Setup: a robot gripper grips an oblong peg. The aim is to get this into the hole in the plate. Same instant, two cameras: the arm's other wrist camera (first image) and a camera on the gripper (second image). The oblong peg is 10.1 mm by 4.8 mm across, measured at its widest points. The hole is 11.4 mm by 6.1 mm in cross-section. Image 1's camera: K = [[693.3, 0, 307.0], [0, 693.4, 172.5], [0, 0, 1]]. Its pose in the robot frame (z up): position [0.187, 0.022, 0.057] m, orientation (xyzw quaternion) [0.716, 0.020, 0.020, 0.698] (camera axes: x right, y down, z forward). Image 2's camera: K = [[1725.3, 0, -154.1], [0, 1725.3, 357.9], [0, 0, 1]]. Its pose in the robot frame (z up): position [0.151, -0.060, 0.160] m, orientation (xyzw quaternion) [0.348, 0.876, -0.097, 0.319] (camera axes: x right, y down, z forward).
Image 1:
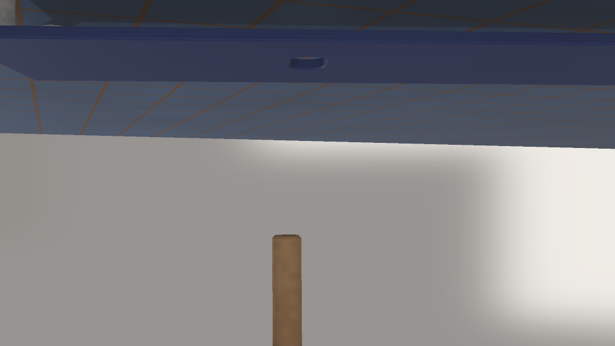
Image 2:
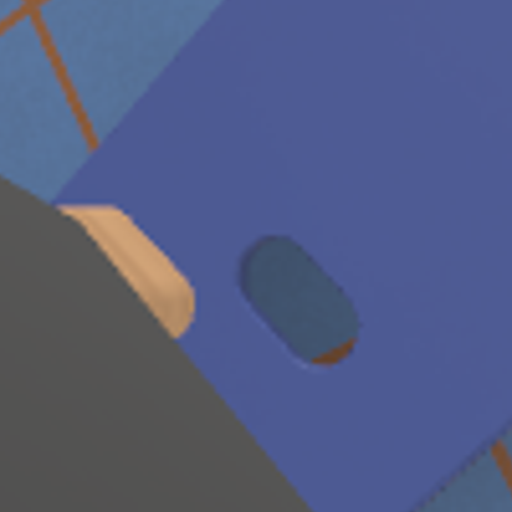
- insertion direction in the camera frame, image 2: [0.63, -0.05, 0.78]
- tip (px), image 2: [133, 274]
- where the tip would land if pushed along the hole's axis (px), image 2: [327, 268]
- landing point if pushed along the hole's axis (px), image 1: [286, 63]
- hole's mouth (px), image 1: [307, 63]
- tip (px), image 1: [286, 235]
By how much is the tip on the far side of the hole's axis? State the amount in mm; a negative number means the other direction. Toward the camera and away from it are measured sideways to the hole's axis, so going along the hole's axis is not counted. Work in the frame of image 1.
-0.1
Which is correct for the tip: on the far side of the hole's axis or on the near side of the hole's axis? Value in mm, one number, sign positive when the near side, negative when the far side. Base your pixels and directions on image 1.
0.1
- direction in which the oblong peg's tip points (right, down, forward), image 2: [0.61, -0.08, 0.79]
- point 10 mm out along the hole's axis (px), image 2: [236, 305]
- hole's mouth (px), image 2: [295, 302]
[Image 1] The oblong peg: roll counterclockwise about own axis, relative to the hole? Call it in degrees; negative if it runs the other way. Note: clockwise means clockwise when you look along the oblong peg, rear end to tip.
1.7
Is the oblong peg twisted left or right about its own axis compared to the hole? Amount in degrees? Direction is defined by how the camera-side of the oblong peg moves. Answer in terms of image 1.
left, 1.7°
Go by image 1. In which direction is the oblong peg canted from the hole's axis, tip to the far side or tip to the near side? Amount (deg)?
far side, 1.9°
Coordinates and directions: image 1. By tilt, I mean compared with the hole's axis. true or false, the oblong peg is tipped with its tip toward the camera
false
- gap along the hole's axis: 29.5 mm
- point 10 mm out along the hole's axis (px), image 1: [307, 121]
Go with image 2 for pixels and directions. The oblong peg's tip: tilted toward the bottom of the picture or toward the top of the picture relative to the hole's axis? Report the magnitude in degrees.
up, 1.6°
